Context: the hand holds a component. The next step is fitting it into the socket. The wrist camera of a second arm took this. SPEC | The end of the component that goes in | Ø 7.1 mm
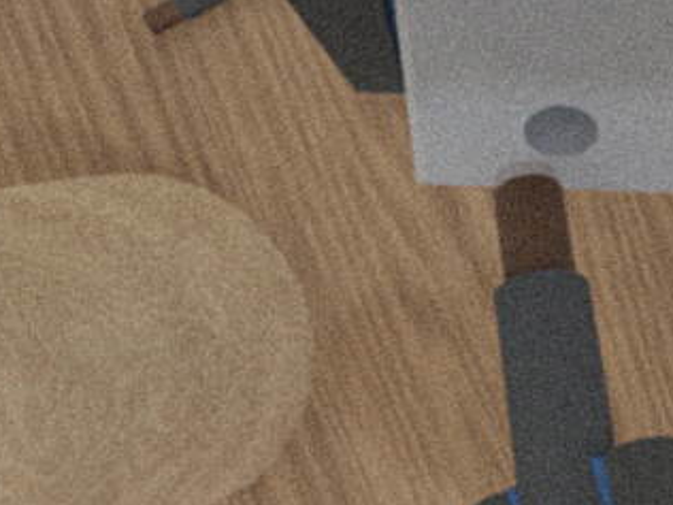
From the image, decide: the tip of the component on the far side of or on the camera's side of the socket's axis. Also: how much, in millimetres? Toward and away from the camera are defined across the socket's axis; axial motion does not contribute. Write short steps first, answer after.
Tip at (528, 192), socket at (561, 132)
Gap along the axis ≈ 5.5 mm
Pushed straight in, it lands at (528, 149)
Its miss has a component of 18.2 px away from the camera
Scale that way ≈ 6.63 px/mm
Offset = 18.2 / 6.63 = 2.7 mm
Answer: Far side, 2.7 mm
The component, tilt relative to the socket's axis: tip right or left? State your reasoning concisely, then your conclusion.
Tip at (528, 192)
30 mm back along its center line: (568, 480)
If it were straight, that would be at (523, 469)
The difference has a component of 45.6 px right
At about 11.35 px/mm, that's 45.6 / 11.35 = 4.0 mm
Its rear end leans asin(4.0 / 30) = 8° that way, so its tip points left
Answer: Left
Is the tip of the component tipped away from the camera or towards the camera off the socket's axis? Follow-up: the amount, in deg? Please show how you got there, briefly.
If it were straight, the component would be seen about 52° from end-on
It's seen about 59° from end-on
Its rear end leans 59 - 52 = 7° away from the camera, so its tip points towards the camera
Answer: Towards, 7°
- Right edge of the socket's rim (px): (598, 132)
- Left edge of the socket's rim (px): (523, 131)
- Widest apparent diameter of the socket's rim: 75 px
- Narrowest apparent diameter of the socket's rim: 51 px
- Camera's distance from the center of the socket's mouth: 10.4 cm
